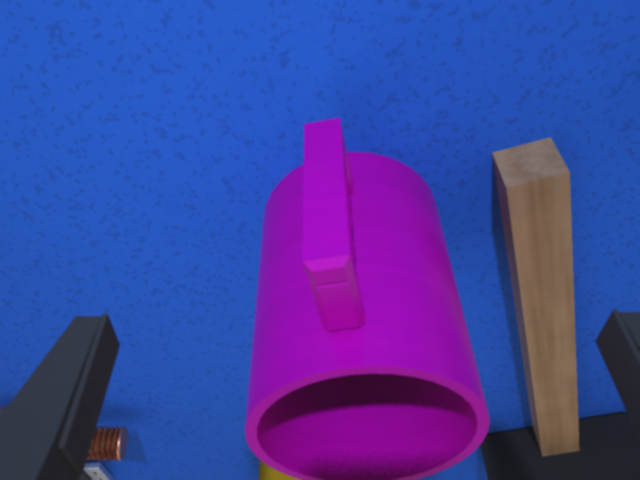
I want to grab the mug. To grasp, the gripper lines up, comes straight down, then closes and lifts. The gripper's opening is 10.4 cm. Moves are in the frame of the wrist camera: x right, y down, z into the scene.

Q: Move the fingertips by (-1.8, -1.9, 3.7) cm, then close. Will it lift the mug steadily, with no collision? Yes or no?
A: Yes

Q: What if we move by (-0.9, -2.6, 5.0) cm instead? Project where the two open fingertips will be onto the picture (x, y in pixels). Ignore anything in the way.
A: (144, 214) and (491, 212)

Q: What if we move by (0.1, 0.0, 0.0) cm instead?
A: (120, 329) and (608, 325)
